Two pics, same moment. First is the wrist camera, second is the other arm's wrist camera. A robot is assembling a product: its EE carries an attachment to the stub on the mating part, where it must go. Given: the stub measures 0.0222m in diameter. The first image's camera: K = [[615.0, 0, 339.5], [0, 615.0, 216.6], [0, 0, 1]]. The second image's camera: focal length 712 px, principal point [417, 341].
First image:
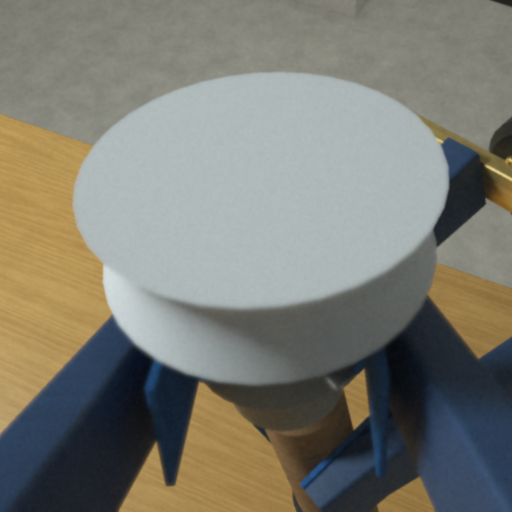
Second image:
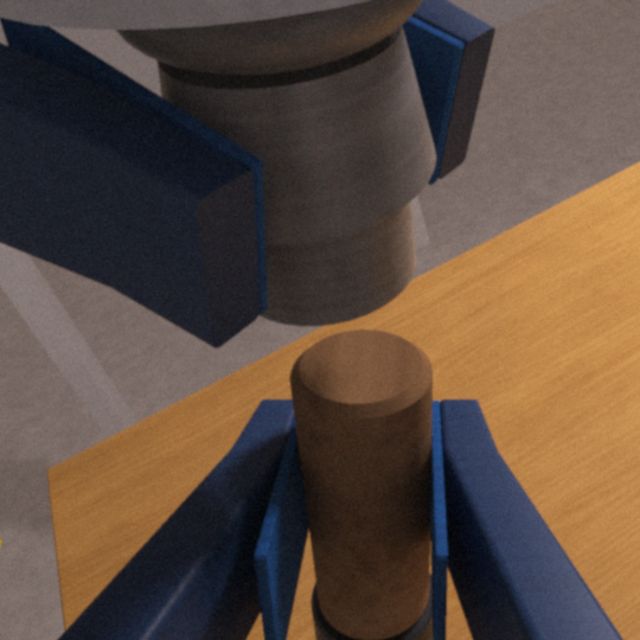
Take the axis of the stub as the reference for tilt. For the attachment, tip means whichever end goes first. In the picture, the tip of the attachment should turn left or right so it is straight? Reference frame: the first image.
right
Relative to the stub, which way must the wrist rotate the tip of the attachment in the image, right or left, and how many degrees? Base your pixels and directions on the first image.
Right, 8 degrees
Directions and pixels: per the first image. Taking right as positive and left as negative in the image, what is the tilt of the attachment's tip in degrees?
-8°
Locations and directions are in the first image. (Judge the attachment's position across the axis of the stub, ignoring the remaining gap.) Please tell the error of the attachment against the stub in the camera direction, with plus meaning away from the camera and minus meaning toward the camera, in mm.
-5.4 mm
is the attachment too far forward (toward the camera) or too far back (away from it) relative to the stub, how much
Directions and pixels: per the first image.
too far forward, 5.4 mm
